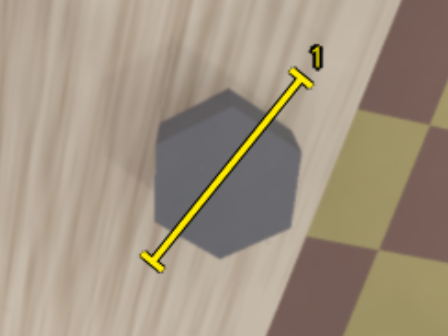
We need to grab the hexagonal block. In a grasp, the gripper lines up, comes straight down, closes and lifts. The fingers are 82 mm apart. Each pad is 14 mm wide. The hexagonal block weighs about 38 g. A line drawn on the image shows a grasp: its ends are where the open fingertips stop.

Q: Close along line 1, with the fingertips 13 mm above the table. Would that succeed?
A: Yes
